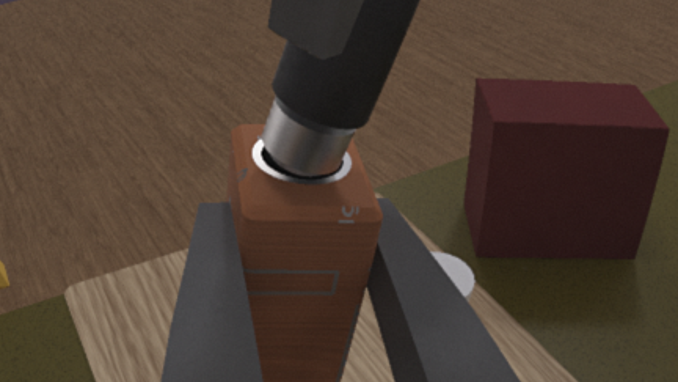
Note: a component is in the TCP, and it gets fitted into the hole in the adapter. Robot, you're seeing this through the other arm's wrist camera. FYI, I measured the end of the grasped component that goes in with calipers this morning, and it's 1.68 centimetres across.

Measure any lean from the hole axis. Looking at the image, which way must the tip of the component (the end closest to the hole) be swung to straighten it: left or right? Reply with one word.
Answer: right
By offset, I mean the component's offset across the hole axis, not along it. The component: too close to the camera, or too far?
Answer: Too close
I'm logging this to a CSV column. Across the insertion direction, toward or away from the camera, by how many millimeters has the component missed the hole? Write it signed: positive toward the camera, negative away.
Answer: 5
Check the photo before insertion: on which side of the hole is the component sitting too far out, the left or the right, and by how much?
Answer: The left, 1 mm
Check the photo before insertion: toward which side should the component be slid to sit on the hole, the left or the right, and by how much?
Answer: The right, 1 mm
